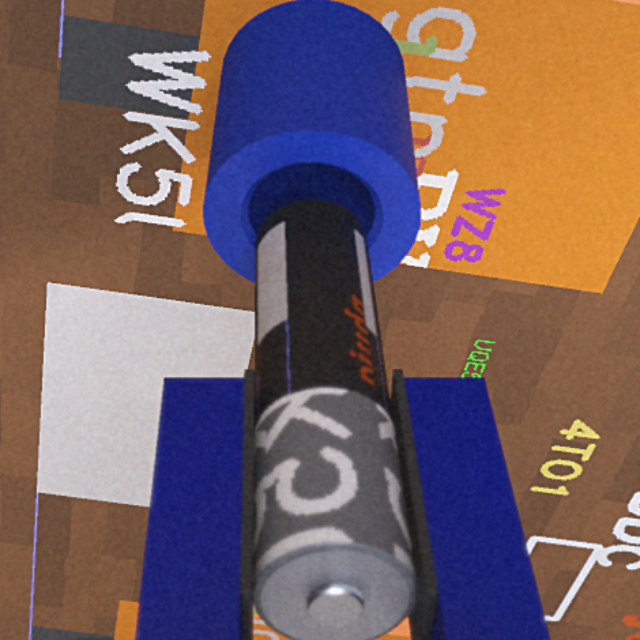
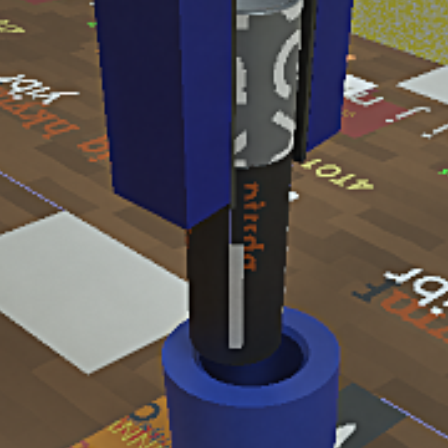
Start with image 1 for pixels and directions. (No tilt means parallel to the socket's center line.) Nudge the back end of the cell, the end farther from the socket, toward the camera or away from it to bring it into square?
Away from it
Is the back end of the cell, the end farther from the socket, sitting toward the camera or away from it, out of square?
Toward the camera
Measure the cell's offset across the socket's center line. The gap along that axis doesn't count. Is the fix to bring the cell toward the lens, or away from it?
Toward the lens, 3.9 mm.
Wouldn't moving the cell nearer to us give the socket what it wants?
Yes
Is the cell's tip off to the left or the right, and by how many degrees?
The left, 3°
